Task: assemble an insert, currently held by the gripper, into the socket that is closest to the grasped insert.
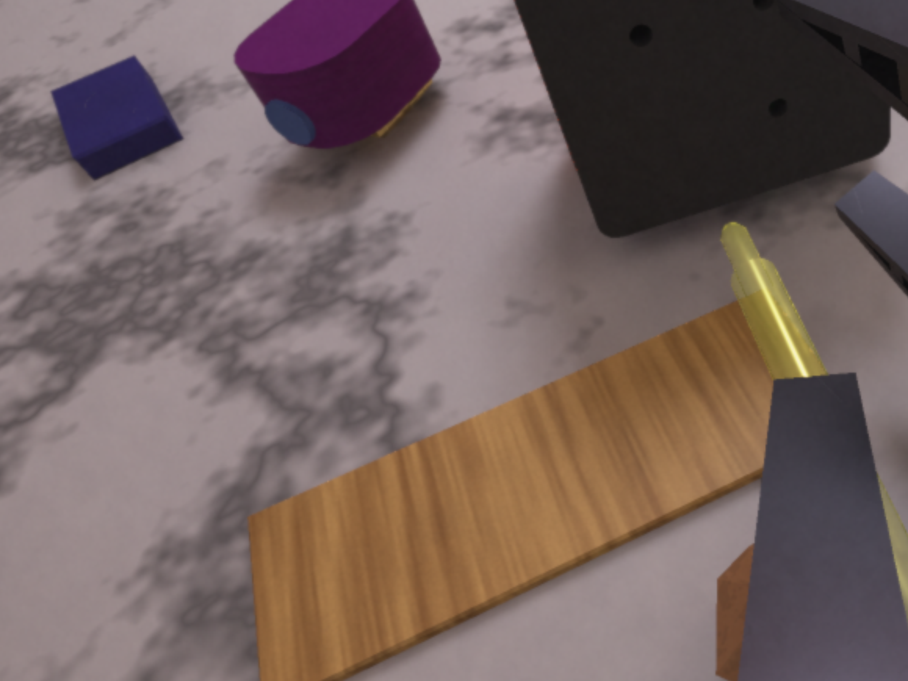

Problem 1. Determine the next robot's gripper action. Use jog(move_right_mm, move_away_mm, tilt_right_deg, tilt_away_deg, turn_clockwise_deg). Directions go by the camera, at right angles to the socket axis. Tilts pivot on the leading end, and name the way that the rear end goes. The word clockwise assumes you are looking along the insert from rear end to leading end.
jog(-0.1, 0.0, 0, 0, 0)
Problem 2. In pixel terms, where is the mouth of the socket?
[641, 35]
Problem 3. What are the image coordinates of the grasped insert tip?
[731, 229]
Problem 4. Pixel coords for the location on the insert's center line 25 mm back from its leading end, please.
[785, 344]
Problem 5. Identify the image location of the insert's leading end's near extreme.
[728, 223]
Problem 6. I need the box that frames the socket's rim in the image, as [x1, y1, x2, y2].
[629, 24, 652, 46]
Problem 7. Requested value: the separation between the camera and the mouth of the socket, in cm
18.3 cm
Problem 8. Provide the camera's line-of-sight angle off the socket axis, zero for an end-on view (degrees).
29 degrees
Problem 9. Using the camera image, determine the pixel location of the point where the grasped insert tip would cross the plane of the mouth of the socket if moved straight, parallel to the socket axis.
[641, 35]
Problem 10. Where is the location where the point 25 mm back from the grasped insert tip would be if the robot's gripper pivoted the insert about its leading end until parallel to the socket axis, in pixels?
[784, 345]
